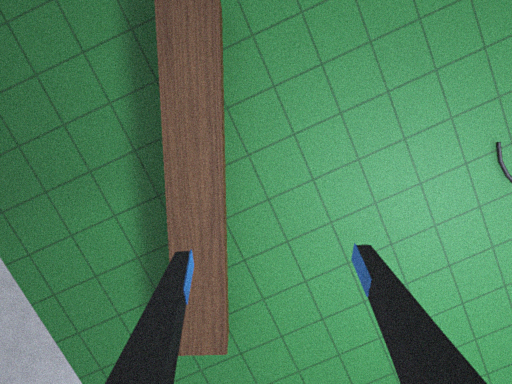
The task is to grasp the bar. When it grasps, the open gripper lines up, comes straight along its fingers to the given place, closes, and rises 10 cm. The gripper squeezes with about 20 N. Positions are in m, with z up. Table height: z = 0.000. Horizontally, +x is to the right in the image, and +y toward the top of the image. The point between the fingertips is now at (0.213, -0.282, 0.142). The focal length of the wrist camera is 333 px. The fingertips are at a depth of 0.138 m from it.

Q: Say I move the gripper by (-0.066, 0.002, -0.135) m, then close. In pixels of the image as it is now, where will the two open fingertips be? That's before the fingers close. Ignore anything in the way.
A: (135, 190) and (218, 187)

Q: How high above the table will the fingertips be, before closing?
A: 0.007 m

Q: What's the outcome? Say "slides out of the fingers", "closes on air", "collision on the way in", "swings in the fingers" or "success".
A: collision on the way in

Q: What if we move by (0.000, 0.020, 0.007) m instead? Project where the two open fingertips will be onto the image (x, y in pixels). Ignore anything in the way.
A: (188, 214) and (361, 208)

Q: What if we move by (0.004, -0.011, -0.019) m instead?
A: (207, 262) and (346, 257)

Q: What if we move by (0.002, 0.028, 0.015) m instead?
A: (189, 199) and (376, 193)

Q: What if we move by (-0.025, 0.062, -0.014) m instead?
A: (131, 103) and (290, 100)

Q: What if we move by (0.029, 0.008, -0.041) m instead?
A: (259, 211) and (382, 207)

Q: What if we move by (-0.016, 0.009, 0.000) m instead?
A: (153, 235) and (315, 230)
